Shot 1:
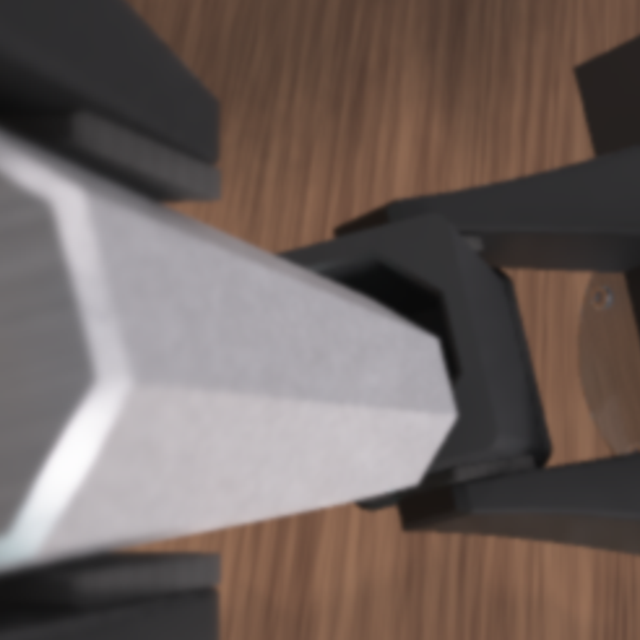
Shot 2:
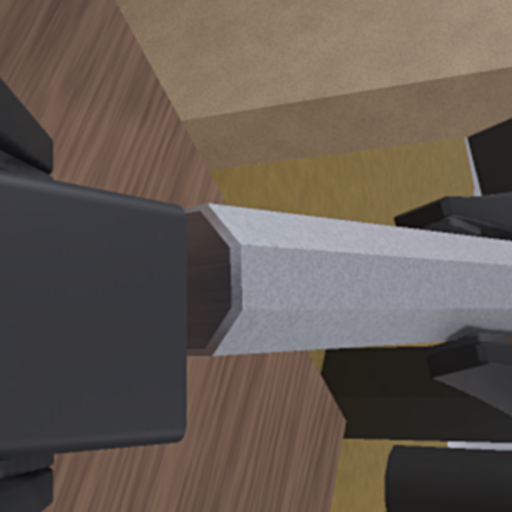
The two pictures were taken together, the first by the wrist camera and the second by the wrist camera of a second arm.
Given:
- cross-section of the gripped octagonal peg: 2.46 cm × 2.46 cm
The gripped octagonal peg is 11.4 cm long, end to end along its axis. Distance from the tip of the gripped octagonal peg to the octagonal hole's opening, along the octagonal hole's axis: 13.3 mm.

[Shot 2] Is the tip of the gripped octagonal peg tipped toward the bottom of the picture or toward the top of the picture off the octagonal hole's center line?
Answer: down
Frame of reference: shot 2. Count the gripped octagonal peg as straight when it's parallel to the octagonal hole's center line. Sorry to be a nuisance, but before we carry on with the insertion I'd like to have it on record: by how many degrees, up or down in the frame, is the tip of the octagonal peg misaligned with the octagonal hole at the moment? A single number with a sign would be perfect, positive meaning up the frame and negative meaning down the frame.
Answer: -3°
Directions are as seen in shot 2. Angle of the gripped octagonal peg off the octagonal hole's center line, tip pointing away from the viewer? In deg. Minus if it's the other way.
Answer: 1
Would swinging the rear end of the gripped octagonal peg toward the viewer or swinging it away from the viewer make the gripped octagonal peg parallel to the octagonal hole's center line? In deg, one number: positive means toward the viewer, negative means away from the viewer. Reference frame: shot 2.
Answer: -1
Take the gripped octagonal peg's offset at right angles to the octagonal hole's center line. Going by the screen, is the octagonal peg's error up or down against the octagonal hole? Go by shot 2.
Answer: The error is up on the screen.
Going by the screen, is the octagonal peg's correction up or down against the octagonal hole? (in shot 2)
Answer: The correction is down on the screen.
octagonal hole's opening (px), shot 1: [356, 356]
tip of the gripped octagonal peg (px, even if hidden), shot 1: [357, 401]
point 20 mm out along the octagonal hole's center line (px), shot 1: [317, 339]
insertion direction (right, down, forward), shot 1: [0.10, 0.04, 0.99]
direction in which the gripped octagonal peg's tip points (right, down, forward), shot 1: [0.07, -0.01, 1.00]
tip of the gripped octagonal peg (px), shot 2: [183, 281]
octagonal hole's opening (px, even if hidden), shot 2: [112, 327]
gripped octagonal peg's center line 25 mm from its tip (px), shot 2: [283, 284]
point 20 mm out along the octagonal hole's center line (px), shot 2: [205, 331]
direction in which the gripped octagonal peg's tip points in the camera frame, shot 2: [-0.70, 0.06, -0.72]
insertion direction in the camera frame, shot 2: [-0.69, 0.00, -0.73]
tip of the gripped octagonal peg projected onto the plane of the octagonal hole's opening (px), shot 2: [119, 275]
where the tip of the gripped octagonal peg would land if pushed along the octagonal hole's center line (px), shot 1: [381, 409]
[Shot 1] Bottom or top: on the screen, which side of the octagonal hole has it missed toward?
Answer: bottom
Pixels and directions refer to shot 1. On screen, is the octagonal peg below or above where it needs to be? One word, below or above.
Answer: below
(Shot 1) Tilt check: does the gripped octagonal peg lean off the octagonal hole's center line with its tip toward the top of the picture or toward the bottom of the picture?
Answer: up
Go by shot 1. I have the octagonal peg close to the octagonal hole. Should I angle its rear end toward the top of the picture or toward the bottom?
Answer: Top
